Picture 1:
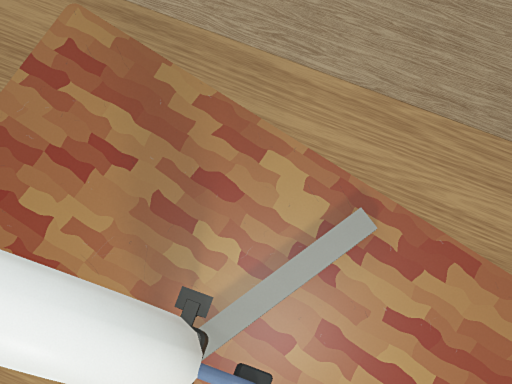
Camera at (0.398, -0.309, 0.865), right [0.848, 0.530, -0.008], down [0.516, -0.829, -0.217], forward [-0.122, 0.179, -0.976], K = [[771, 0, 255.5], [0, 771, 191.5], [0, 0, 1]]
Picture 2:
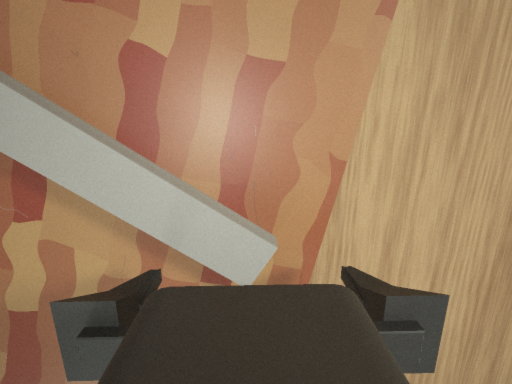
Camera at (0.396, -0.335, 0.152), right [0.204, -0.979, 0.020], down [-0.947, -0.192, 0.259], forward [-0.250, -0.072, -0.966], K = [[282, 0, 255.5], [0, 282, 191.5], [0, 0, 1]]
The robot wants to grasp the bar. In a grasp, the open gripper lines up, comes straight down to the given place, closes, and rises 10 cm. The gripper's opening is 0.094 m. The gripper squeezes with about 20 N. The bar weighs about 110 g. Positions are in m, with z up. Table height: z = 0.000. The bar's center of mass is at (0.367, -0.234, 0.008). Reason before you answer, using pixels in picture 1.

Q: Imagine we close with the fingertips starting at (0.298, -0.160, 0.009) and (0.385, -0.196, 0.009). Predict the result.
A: Open fingertips: (256, 201) and (305, 268)
Their height above the table: 0.009 m
Way in: a finger hits the bar at (309, 266).
Answer: A finger hits the bar on the way in.
